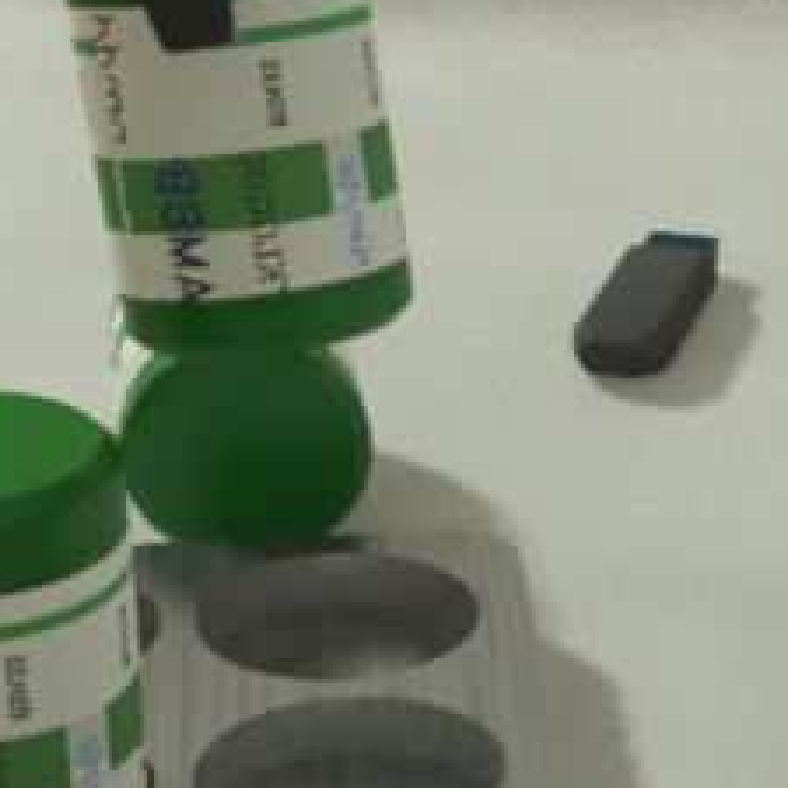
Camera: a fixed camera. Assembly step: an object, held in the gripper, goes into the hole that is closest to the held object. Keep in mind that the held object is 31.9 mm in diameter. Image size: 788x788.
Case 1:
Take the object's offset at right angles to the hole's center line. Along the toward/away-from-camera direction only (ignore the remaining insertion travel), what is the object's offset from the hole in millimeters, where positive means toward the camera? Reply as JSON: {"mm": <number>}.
{"mm": 5}
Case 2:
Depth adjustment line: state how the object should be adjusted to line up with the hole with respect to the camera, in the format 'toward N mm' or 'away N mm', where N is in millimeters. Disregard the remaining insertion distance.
away 5 mm
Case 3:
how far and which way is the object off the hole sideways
6 mm left
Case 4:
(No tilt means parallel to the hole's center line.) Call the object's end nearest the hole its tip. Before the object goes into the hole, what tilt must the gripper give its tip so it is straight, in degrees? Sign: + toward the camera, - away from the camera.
-10.4°
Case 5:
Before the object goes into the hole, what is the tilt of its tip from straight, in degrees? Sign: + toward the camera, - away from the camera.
+10.4°
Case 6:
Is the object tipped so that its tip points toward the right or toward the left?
Its tip points toward the right.
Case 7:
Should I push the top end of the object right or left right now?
Right
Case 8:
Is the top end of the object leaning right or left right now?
Left
